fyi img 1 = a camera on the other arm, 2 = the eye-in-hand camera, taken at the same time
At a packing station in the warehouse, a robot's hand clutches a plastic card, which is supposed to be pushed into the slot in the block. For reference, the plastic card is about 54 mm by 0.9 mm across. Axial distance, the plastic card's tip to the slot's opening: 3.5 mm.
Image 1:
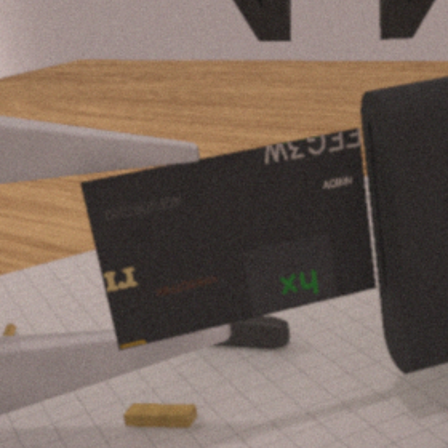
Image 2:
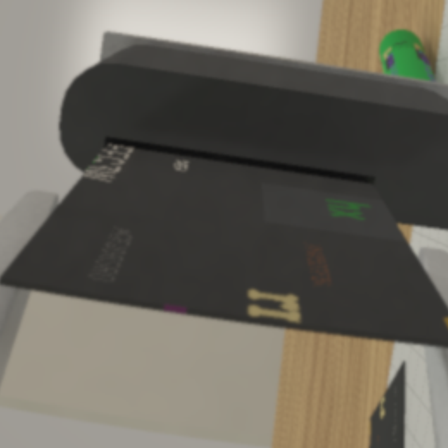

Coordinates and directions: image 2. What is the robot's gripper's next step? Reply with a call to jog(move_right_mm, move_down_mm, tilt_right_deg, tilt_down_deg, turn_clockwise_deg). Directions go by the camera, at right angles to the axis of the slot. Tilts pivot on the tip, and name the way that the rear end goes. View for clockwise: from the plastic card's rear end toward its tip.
jog(-0.1, 0.1, 0, 0, 0)
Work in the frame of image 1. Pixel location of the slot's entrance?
(378, 208)
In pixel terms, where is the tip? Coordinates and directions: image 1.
(368, 210)
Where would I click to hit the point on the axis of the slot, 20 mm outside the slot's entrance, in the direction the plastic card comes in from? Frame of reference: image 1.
(319, 220)
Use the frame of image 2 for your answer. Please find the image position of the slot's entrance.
(239, 163)
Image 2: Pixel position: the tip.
(240, 166)
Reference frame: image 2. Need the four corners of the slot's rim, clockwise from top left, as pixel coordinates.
(105, 136), (375, 176), (373, 191), (103, 150)
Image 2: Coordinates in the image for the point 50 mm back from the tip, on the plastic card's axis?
(238, 233)
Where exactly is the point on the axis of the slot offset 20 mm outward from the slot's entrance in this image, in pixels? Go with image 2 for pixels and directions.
(239, 185)
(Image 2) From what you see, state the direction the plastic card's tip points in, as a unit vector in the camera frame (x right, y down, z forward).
[-0.07, -0.16, 0.98]
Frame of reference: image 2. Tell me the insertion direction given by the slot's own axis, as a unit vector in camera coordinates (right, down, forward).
[-0.07, -0.16, 0.98]
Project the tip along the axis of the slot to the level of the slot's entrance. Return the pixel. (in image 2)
(240, 163)
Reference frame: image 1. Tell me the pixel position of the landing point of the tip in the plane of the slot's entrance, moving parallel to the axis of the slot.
(378, 208)
